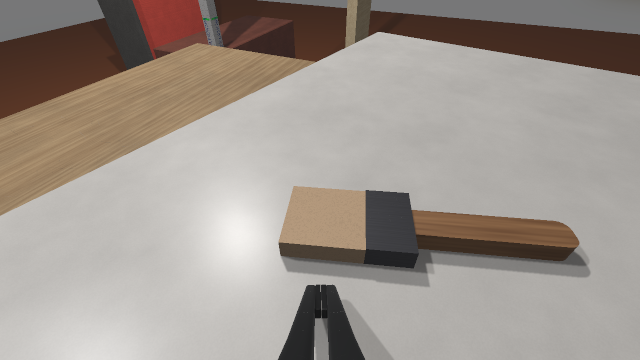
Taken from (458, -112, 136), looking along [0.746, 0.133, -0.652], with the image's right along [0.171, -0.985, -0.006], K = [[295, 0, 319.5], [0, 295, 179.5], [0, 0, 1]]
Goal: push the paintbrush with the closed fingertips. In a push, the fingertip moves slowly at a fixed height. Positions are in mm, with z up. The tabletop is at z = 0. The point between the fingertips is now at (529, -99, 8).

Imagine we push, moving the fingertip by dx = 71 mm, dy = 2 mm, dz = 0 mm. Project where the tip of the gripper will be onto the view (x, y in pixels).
(336, 187)

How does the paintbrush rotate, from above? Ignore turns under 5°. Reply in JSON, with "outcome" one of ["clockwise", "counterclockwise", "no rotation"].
{"outcome": "clockwise"}
